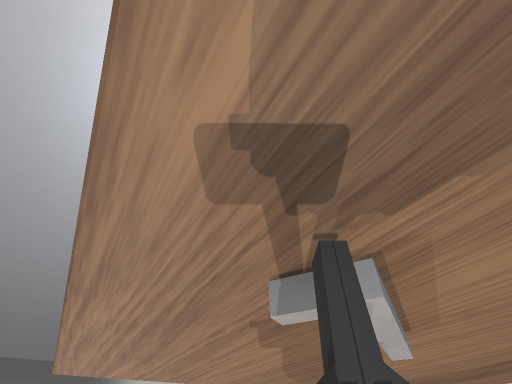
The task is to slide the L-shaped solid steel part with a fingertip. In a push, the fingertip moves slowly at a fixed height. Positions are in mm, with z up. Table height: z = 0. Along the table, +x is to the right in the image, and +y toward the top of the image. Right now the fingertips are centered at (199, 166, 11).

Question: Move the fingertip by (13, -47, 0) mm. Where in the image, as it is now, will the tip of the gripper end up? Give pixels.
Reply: (334, 291)

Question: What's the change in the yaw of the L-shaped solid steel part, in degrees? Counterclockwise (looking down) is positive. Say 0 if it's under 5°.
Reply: 0

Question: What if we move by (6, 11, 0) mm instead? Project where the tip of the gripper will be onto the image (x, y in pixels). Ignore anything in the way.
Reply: (346, 239)

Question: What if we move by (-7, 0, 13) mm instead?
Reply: (318, 278)
